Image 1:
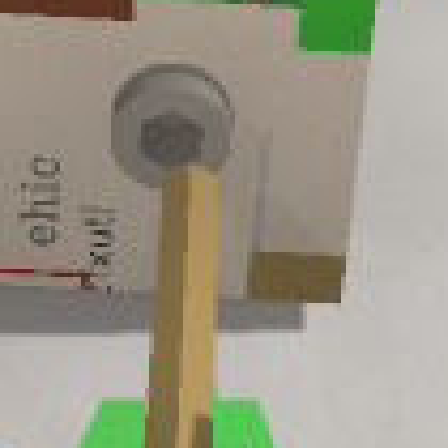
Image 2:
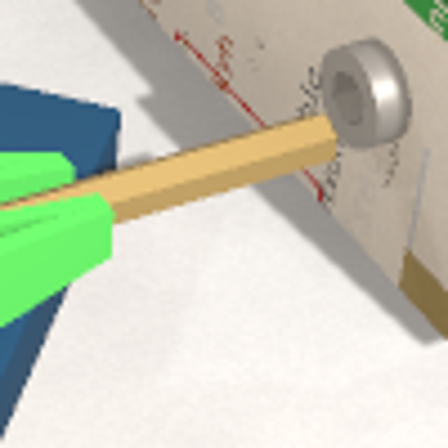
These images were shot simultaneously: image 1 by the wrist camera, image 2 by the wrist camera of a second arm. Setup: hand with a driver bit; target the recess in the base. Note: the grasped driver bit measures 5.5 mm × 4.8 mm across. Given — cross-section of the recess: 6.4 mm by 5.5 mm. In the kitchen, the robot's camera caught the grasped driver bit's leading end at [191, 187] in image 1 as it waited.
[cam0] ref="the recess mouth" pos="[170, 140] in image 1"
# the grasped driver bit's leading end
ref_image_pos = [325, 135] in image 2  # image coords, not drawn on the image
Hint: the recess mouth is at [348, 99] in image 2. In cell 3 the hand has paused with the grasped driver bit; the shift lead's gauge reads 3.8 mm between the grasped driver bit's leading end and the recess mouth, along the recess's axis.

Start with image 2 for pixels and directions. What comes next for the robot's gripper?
Roll the driver bit 4° clockwise, as seen from its back end. Shift the driver bit 3 mm toward the top of the picture. Then slide it straight in.
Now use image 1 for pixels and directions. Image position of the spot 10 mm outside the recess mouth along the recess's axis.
[165, 212]
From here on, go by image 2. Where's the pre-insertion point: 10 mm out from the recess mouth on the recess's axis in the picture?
[264, 123]
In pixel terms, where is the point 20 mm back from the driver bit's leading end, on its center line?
[154, 185]
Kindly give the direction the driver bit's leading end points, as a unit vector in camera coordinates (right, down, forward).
[0.88, -0.24, 0.41]
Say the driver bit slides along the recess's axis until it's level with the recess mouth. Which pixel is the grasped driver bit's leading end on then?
[356, 126]
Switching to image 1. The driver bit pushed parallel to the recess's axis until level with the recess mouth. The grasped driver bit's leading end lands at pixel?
[192, 161]
